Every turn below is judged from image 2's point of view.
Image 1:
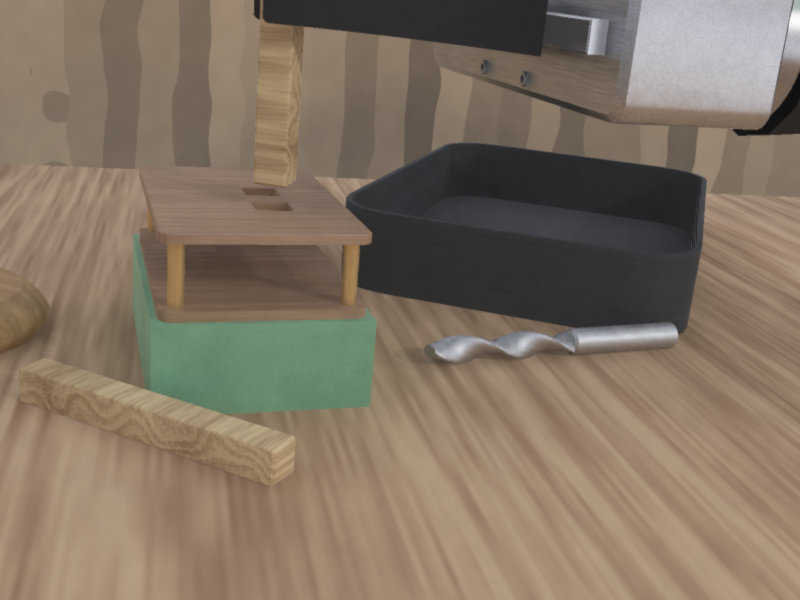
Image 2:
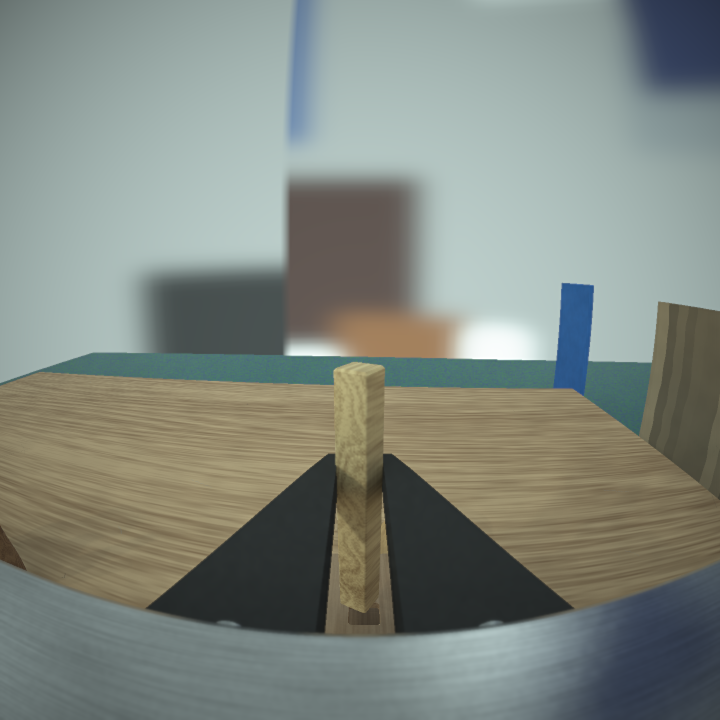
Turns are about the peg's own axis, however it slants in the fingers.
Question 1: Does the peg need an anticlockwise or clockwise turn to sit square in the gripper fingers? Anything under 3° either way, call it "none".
anticlockwise
